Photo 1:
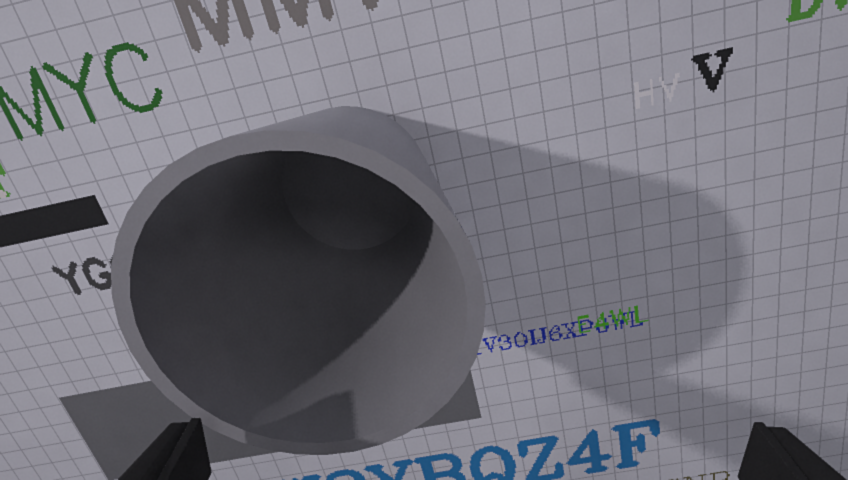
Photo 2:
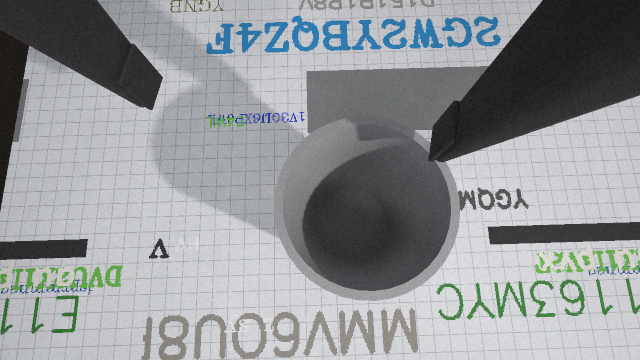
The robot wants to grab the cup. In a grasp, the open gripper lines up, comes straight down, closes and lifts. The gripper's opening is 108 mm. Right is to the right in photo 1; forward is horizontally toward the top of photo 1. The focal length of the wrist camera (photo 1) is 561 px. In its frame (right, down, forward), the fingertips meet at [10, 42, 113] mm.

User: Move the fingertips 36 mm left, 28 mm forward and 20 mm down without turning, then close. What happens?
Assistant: It's held firmly, and lifts cleanly.
